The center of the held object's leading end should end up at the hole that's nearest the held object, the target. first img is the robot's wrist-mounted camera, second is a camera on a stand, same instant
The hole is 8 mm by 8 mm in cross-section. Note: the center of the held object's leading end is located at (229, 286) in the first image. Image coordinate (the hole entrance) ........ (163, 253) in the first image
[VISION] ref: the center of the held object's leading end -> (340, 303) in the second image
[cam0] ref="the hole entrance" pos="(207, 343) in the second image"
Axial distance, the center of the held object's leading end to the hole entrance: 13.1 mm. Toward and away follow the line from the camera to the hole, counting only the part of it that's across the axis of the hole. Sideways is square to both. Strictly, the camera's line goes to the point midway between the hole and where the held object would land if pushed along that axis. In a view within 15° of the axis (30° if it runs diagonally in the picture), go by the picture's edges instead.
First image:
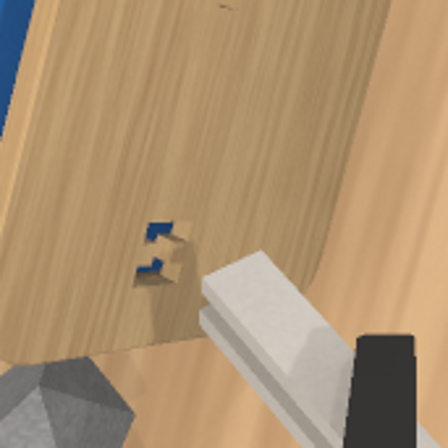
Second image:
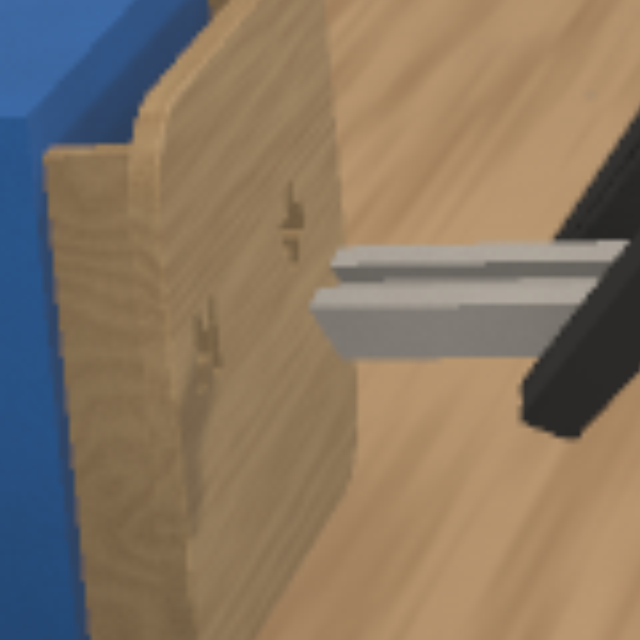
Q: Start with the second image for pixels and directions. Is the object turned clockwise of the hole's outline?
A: No.
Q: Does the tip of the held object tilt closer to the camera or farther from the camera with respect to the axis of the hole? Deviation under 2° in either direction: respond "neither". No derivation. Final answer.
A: Farther
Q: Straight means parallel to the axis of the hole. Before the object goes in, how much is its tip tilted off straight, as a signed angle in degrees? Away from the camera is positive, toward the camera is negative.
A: +20°
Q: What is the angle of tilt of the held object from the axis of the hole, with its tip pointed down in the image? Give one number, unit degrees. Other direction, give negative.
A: -1
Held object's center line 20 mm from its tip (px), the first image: (336, 409)
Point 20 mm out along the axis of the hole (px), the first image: (292, 314)
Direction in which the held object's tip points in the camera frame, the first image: [-0.64, -0.57, 0.51]
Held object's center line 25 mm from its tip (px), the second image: (562, 299)
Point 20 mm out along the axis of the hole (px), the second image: (411, 336)
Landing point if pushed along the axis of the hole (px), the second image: (206, 308)
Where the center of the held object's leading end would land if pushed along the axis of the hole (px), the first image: (146, 247)
